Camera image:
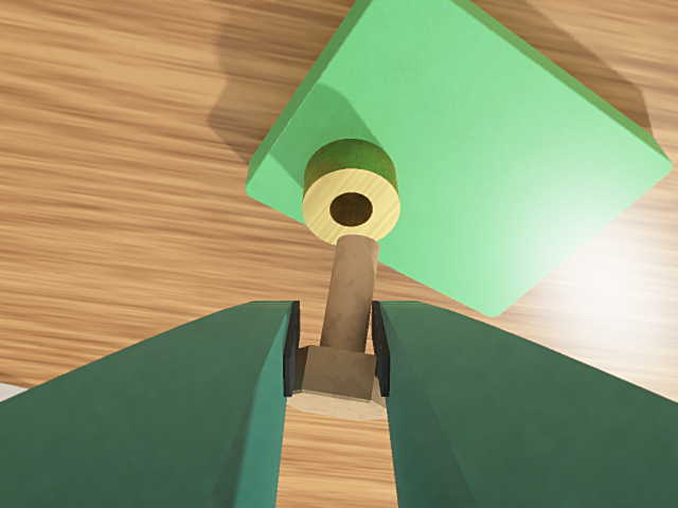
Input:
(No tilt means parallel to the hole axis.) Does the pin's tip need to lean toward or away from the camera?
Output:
It needs to lean away from the camera.

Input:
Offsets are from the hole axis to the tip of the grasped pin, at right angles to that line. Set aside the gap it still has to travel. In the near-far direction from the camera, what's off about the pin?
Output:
It's too near the camera.

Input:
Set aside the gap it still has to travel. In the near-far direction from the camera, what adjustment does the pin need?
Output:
Move it farther from the camera.

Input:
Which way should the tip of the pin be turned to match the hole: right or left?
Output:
Left

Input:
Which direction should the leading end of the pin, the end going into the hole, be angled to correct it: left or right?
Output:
left

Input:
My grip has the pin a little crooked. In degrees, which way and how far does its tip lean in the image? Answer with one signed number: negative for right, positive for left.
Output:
-10°

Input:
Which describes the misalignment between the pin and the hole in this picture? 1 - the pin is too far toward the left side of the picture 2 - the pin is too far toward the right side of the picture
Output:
2

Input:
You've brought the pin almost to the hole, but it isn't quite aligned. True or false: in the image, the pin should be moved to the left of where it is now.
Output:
True

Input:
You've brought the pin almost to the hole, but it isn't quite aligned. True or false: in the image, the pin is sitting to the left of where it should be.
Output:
False
